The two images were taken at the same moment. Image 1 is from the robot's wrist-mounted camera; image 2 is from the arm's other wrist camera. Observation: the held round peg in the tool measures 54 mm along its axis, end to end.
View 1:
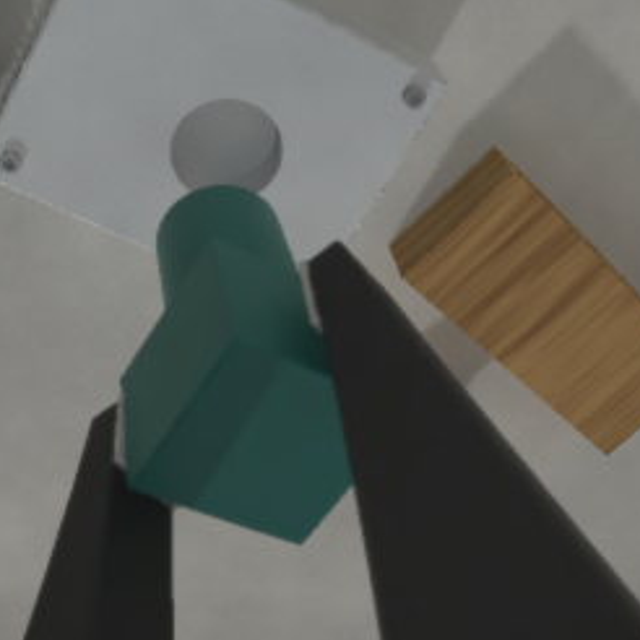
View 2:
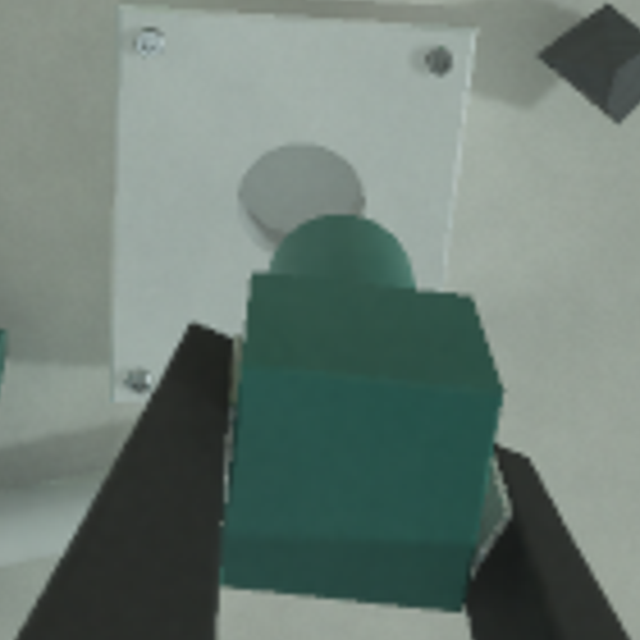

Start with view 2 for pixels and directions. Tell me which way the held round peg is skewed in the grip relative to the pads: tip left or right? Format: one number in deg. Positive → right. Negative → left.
3
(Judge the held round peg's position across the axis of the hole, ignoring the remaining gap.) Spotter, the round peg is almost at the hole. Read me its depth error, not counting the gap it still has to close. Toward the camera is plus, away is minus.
-1.2 mm
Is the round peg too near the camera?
No
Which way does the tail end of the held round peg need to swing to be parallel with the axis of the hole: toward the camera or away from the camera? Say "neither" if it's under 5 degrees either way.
neither
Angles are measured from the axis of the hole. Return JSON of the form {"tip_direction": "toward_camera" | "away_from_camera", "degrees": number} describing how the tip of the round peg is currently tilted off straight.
{"tip_direction": "away_from_camera", "degrees": 4}
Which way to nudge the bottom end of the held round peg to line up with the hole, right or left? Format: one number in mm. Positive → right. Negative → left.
-5.2
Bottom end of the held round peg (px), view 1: (219, 241)
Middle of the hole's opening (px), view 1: (226, 151)
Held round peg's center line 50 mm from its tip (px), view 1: (267, 432)
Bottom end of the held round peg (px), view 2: (339, 282)
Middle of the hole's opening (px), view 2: (300, 203)
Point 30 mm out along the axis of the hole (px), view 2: (304, 286)
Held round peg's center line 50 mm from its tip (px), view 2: (354, 473)
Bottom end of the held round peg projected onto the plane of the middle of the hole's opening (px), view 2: (332, 207)
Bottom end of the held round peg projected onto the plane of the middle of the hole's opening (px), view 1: (211, 173)
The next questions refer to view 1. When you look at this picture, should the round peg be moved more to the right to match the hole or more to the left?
right
